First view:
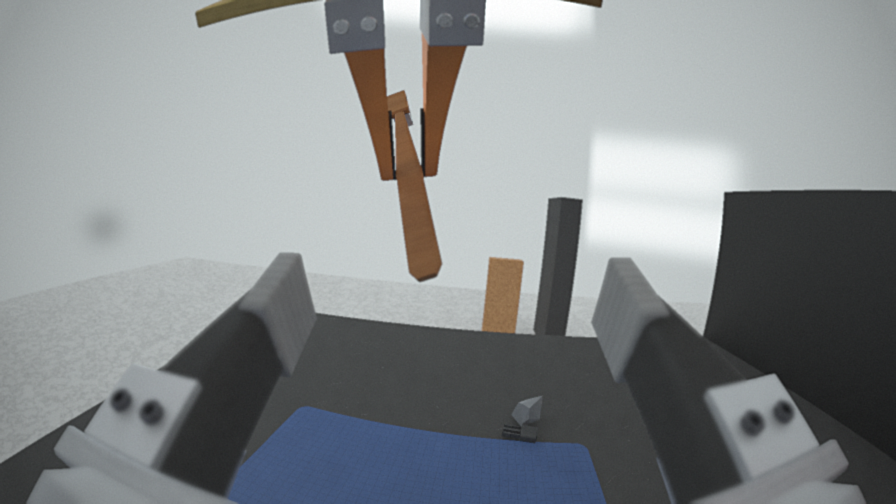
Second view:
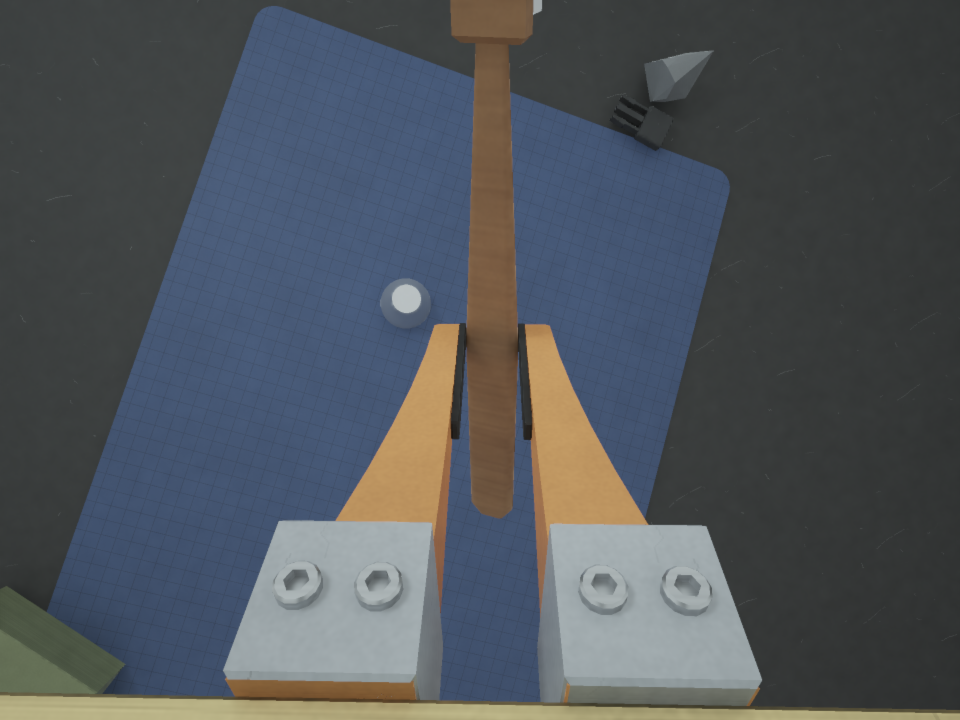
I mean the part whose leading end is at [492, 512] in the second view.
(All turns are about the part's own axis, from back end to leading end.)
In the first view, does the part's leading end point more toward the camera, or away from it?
Toward
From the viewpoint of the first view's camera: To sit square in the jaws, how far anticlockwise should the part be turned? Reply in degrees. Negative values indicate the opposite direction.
-18
